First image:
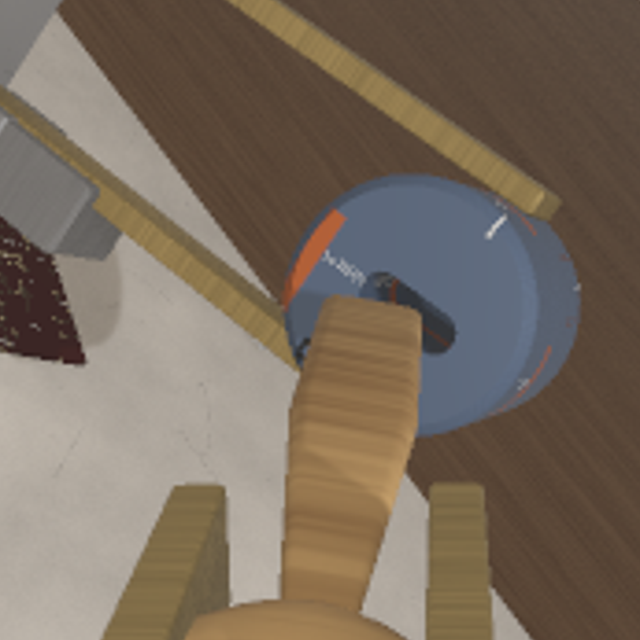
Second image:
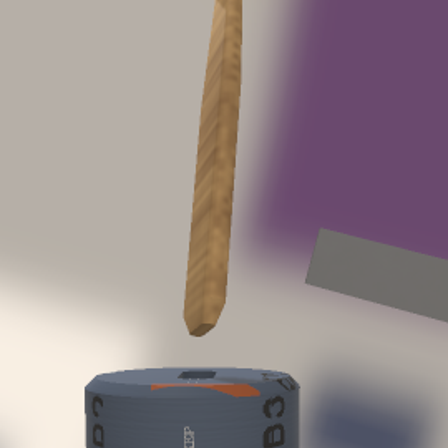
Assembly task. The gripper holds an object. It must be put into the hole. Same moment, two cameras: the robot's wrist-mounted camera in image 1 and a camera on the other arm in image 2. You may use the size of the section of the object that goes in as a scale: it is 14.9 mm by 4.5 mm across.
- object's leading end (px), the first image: (373, 309)
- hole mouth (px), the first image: (407, 313)
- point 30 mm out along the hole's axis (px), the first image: (345, 315)
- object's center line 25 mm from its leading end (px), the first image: (364, 357)
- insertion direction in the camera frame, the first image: [0.24, 0.01, 0.97]
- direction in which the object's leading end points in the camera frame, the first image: [0.00, -0.23, 0.97]
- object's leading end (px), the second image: (202, 330)
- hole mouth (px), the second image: (197, 374)
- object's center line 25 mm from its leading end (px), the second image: (211, 209)
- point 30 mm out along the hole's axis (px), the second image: (196, 216)
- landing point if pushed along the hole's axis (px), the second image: (202, 376)
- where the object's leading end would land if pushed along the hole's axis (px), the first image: (389, 308)
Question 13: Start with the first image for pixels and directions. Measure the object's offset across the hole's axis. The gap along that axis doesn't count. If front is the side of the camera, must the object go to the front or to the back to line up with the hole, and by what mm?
To the front, 3 mm.
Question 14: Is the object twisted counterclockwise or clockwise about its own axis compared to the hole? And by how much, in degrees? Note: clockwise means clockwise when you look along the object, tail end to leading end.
23° counterclockwise
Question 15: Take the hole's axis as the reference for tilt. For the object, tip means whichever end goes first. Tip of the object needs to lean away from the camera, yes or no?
No
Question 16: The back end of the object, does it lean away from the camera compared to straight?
No
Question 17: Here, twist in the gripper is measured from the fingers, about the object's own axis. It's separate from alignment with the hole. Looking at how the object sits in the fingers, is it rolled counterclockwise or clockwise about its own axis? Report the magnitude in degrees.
11° clockwise
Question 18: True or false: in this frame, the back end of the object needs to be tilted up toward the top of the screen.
True
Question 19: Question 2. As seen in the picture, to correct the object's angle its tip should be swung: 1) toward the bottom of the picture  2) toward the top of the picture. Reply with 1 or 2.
1
